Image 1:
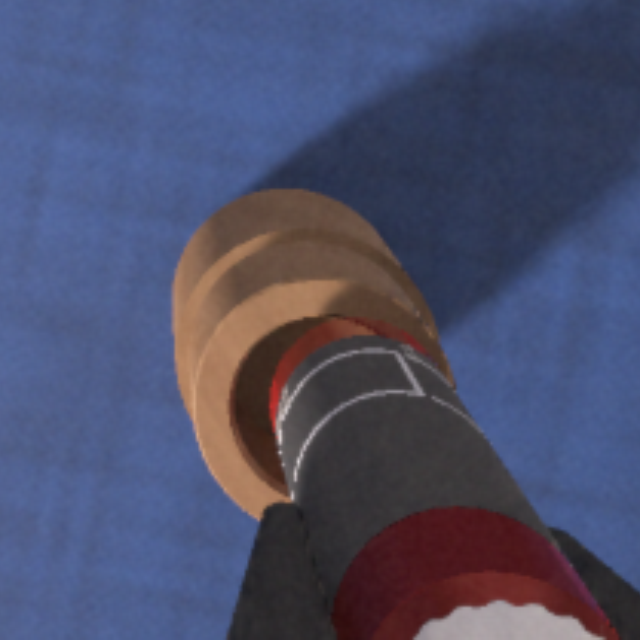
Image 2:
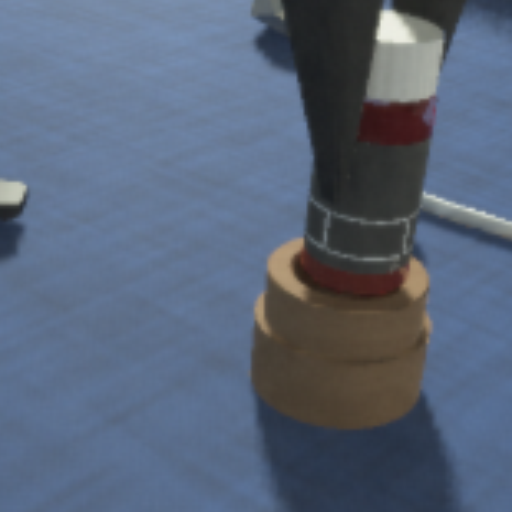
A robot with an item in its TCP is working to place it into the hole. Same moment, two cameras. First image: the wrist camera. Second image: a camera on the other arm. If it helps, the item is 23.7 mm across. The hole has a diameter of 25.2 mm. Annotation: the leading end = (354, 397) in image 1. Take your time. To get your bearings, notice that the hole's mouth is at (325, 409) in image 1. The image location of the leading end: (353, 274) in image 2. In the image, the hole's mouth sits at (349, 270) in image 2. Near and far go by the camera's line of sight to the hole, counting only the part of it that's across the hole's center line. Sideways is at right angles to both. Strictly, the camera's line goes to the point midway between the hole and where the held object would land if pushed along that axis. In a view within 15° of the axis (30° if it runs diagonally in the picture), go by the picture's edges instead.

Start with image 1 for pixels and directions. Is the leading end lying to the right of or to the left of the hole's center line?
right
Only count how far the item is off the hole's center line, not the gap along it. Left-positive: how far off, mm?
-4 mm
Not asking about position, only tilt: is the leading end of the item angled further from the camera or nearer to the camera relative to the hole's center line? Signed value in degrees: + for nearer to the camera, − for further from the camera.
-1
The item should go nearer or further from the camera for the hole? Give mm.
Further, 1 mm.
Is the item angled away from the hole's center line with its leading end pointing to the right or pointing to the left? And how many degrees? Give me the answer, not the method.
left, 1°
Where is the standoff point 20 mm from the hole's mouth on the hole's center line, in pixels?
(366, 524)
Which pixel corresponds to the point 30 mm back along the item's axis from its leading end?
(438, 584)
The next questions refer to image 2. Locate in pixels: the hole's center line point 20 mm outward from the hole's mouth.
(358, 189)
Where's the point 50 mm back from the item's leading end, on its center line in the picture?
(384, 58)
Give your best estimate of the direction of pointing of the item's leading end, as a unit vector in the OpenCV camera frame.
[-0.06, 0.82, 0.57]
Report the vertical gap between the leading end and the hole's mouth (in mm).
2 mm
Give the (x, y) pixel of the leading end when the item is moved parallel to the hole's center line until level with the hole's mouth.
(352, 280)
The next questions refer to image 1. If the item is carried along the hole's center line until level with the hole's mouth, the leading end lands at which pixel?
(351, 390)
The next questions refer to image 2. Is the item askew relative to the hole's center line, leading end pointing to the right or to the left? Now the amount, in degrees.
left, 1°
